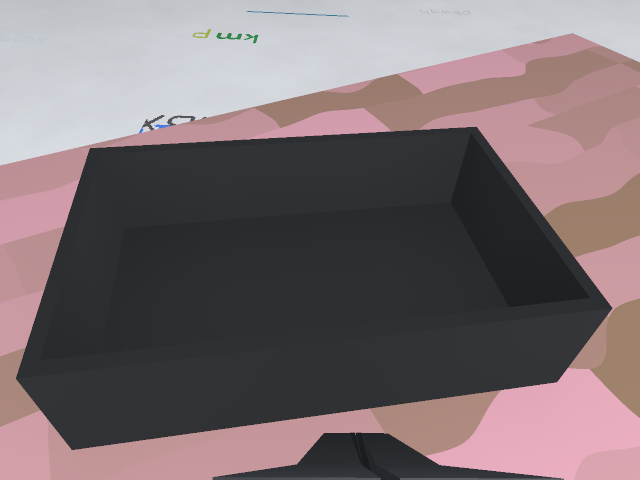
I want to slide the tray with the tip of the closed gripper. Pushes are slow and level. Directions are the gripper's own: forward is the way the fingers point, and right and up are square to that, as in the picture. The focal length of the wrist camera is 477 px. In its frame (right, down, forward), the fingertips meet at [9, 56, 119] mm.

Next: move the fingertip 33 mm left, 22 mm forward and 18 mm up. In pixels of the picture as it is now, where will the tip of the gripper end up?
[234, 361]

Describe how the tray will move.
It slides, and turns clockwise by about 15° (seen from above).
